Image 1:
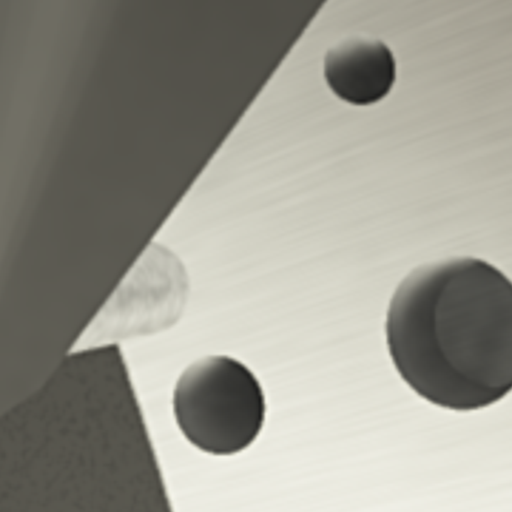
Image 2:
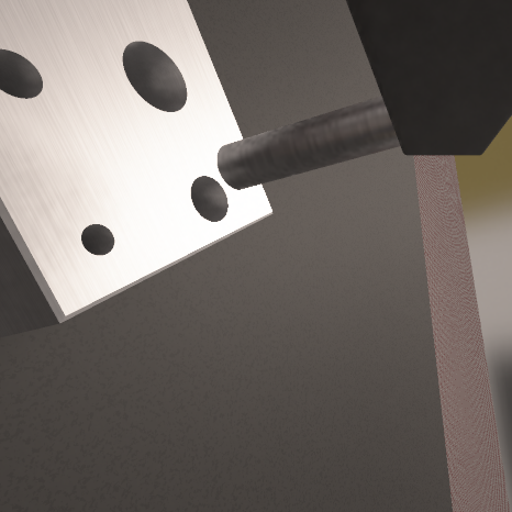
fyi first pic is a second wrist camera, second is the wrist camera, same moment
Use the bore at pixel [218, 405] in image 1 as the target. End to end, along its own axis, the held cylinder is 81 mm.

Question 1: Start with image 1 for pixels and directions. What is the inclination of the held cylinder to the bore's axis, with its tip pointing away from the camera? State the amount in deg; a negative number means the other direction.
-2

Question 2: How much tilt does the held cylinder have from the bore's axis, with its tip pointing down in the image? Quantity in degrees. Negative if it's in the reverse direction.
-3

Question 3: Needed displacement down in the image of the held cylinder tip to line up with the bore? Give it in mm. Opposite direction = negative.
15.3

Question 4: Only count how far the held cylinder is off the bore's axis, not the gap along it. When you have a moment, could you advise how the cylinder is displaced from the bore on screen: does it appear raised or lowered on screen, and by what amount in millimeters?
Raised, 15.3 mm

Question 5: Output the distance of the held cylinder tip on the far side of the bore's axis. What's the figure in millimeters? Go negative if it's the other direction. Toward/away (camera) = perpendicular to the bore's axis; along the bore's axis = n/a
-2.8

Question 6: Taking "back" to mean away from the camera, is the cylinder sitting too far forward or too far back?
too far forward

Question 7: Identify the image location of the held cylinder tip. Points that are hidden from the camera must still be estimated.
(150, 286)

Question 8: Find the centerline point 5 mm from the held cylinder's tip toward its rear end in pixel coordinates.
(130, 289)

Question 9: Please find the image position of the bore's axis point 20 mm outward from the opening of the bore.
(158, 422)

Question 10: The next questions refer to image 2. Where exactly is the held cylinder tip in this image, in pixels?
(231, 168)

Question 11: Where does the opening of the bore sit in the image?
(210, 198)

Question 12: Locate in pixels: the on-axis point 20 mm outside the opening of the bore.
(268, 179)

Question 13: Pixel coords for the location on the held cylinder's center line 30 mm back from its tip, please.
(351, 132)

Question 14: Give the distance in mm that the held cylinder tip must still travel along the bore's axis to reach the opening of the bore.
22.1 mm

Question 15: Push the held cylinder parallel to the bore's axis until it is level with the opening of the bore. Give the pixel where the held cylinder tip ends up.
(160, 193)

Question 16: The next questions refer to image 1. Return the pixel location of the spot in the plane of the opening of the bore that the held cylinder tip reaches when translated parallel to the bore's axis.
(217, 286)

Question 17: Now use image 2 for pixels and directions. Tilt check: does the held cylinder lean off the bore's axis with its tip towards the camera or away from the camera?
towards

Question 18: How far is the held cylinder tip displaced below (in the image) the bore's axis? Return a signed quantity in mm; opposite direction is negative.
-5.4

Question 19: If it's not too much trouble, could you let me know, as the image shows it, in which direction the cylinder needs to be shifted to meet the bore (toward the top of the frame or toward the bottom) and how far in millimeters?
Toward the bottom of the frame, 5.4 mm
